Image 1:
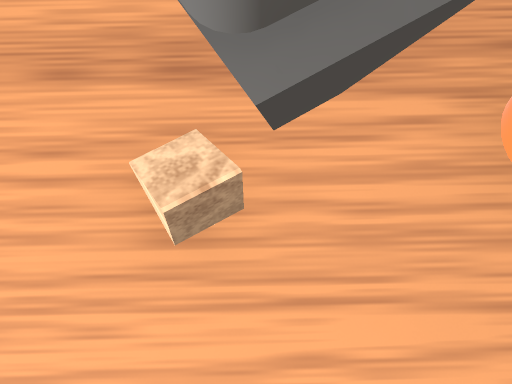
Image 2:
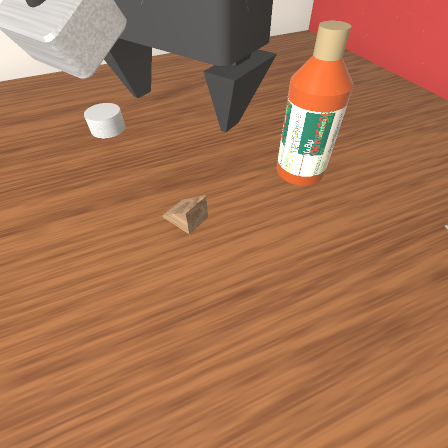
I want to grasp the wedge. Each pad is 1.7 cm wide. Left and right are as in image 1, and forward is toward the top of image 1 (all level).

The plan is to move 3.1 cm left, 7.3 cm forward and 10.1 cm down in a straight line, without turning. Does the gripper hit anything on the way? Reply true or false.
false
